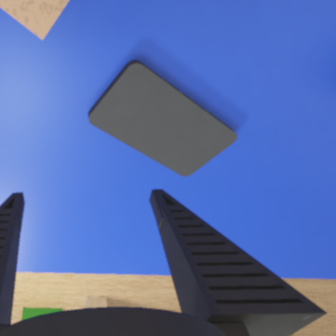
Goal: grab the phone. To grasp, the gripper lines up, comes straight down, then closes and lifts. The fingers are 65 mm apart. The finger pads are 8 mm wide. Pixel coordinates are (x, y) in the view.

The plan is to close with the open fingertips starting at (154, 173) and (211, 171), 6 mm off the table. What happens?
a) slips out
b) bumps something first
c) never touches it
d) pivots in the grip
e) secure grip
a
